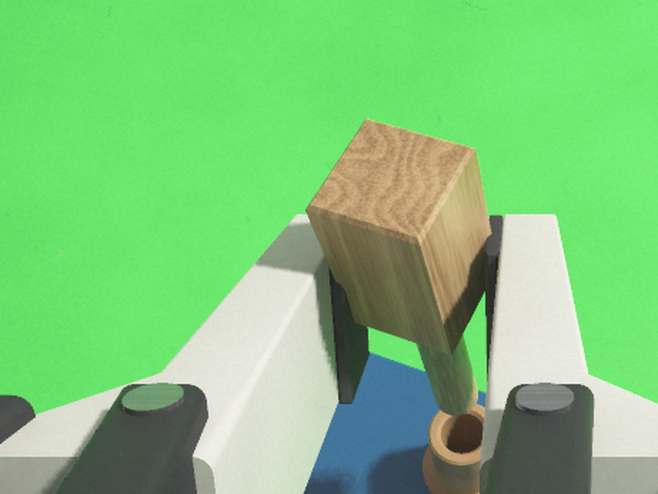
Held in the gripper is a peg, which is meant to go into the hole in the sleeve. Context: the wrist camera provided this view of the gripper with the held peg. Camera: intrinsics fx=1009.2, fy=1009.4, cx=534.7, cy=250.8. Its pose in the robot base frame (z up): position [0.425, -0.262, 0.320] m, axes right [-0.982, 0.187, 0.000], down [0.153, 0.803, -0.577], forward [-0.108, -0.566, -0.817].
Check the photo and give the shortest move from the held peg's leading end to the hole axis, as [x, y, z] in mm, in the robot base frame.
[0.0, 0.0, 0.0]

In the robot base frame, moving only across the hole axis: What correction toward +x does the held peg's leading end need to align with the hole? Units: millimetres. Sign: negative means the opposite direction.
0

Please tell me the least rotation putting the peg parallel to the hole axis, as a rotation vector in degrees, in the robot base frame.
[-1, -4, 0]

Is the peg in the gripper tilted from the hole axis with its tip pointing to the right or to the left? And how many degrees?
4° right

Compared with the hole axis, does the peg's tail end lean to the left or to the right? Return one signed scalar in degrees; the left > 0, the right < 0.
+4

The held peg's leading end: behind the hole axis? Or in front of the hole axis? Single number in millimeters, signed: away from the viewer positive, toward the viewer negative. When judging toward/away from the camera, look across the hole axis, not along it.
0

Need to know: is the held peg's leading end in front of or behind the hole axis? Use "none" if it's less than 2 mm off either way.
none
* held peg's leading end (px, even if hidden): (457, 398)
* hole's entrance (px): (462, 431)
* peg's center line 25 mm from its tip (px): (431, 311)
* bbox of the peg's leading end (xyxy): [441, 383, 474, 413]
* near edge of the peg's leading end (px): (459, 412)

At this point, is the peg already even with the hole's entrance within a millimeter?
no
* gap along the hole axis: 12 mm
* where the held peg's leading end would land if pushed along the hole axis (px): (462, 431)
